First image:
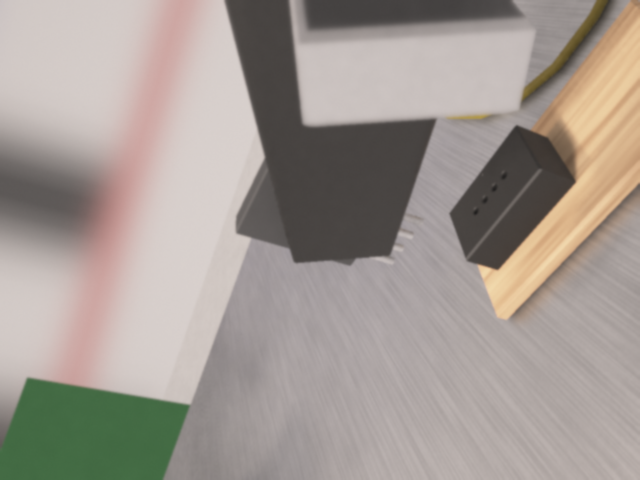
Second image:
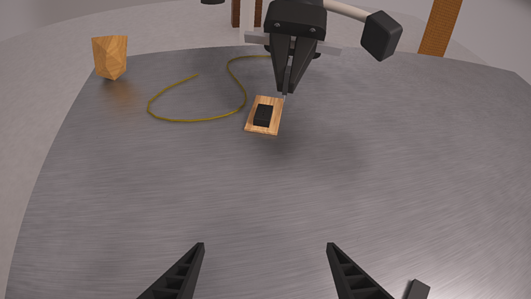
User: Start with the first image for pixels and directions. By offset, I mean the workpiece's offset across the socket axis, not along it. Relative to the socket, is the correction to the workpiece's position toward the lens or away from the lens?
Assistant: Away from the lens
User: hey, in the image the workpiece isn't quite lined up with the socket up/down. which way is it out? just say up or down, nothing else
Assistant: down
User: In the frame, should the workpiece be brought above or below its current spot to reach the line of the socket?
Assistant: Above
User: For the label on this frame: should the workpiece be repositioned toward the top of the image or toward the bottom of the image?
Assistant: Top
